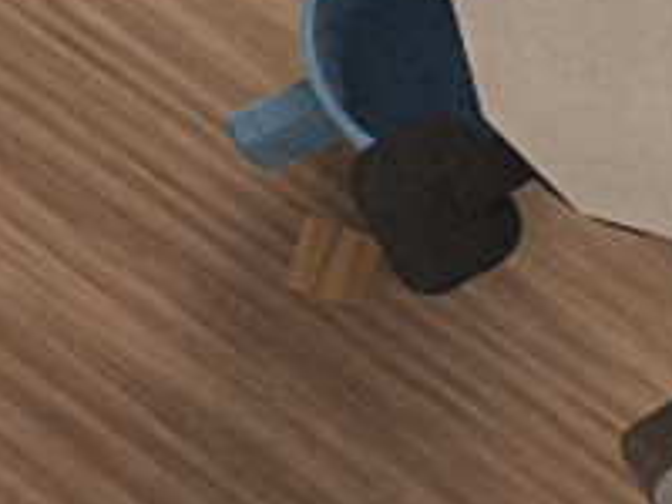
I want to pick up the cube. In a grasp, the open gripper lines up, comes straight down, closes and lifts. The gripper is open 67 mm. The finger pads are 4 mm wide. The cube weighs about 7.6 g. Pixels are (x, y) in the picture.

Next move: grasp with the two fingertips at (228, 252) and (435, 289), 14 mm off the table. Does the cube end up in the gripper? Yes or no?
Yes
